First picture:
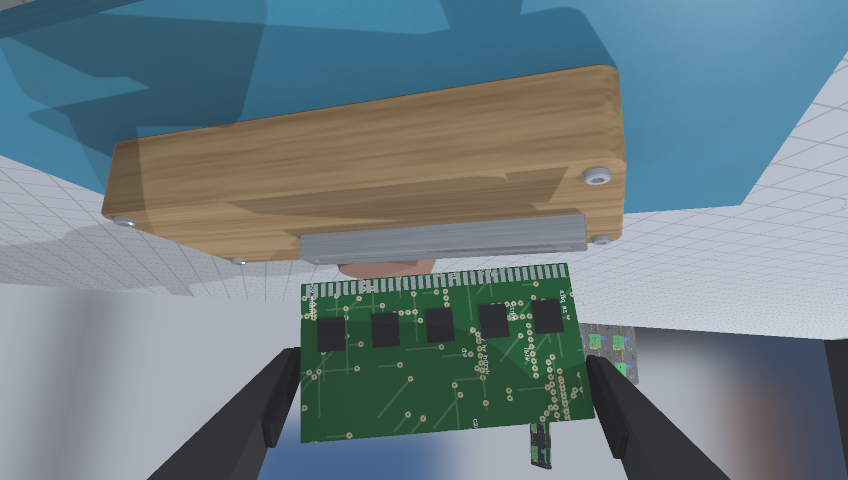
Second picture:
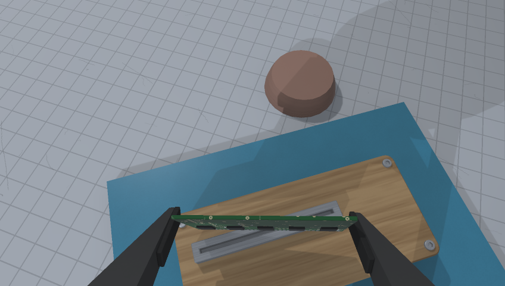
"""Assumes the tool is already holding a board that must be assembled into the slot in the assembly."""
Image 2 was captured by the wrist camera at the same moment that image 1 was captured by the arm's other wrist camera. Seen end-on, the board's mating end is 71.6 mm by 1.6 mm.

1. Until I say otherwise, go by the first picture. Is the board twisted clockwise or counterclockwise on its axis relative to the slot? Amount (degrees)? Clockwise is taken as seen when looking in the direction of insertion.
clockwise, 18 degrees
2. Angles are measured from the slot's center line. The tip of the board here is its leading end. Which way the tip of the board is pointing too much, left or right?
It points too much to the left.
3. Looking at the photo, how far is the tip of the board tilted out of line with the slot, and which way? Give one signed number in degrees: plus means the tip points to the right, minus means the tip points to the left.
-6°
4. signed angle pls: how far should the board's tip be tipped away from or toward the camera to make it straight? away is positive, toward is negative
-5°
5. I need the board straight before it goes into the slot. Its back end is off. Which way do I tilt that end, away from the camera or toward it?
Away from the camera.
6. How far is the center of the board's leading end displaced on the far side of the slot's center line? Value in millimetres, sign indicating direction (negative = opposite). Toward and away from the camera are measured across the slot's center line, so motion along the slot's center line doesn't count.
-0.3
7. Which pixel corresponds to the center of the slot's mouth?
(434, 255)
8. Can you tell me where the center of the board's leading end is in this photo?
(434, 274)
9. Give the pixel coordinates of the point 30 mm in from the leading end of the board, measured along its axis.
(444, 389)
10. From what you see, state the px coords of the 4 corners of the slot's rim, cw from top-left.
(318, 260), (567, 246), (568, 248), (322, 262)
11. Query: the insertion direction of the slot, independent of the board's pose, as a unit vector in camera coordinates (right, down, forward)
[0.03, -0.96, 0.27]
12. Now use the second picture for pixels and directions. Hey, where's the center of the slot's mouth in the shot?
(268, 230)
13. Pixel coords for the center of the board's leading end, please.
(268, 228)
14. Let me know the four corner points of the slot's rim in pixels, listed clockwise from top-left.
(201, 248), (331, 208), (332, 212), (202, 252)
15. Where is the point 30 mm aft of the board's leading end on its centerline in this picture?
(263, 221)
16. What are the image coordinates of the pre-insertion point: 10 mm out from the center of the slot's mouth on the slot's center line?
(269, 226)
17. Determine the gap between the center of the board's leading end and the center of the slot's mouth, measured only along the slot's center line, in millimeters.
5.3 mm
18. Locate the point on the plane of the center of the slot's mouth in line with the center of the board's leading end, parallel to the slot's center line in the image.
(268, 230)
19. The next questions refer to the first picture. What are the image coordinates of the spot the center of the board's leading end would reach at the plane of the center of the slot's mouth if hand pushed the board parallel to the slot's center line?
(434, 254)
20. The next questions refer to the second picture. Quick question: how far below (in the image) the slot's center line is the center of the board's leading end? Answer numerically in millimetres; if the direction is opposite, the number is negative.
0.3
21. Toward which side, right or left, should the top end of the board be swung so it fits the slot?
right
